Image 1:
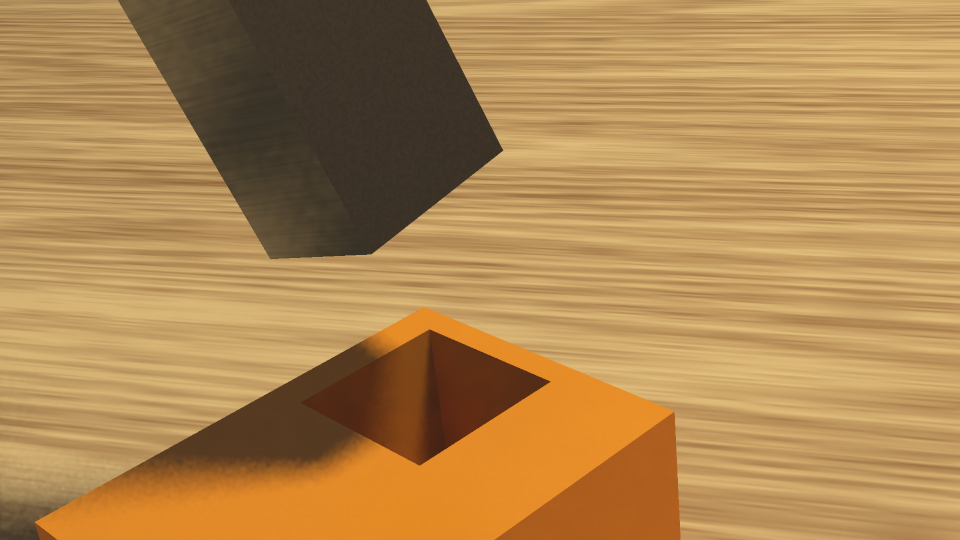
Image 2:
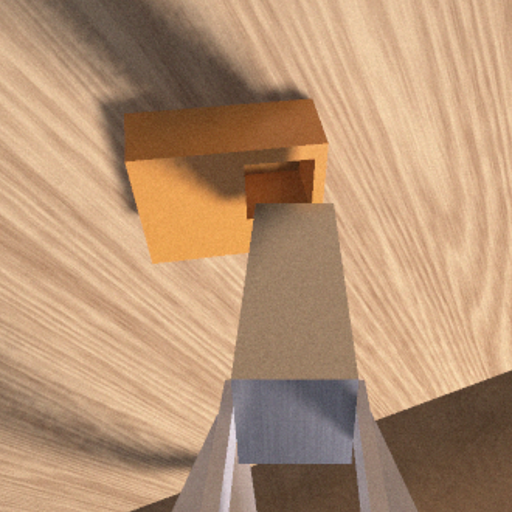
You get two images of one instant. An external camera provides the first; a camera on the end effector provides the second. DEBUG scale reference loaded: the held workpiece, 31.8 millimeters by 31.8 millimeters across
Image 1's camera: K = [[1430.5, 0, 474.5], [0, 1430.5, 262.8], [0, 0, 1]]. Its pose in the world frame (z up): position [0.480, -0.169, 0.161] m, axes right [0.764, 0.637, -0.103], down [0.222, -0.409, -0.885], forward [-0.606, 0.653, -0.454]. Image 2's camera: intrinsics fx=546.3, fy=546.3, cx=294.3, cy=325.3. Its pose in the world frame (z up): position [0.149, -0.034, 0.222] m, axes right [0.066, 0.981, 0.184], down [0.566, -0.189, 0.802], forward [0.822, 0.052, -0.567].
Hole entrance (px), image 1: (424, 392)
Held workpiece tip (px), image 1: (384, 205)
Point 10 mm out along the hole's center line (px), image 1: (418, 344)
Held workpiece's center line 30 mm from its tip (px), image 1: (299, 50)
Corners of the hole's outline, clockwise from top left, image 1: (300, 402), (429, 329), (551, 381), (419, 465)
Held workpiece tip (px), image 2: (294, 238)
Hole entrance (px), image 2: (279, 190)
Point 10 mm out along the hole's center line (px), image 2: (283, 204)
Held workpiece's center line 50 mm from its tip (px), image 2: (294, 304)
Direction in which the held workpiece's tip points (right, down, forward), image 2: [0.00, -0.59, 0.81]
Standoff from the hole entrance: 35.9 mm
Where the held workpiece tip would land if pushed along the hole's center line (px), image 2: (280, 183)
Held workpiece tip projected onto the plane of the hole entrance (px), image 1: (410, 384)
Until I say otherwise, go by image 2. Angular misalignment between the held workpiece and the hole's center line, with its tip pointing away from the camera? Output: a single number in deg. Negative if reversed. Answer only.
20.4
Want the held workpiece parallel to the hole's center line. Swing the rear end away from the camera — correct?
Yes
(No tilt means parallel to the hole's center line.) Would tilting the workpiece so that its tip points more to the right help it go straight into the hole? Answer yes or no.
no
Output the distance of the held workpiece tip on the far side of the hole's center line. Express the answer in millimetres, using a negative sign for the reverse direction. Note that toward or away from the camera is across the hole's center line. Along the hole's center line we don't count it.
-4.0
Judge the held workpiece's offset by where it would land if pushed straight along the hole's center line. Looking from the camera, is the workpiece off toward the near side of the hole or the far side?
Near side
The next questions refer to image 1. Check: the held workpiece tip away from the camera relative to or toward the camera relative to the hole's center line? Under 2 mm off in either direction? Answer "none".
Away
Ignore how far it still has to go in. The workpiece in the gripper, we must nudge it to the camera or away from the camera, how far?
To the camera, 3.5 mm.
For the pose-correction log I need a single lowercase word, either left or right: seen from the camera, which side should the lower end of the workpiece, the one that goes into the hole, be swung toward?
left
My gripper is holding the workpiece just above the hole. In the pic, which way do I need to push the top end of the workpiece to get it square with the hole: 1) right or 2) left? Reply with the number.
1
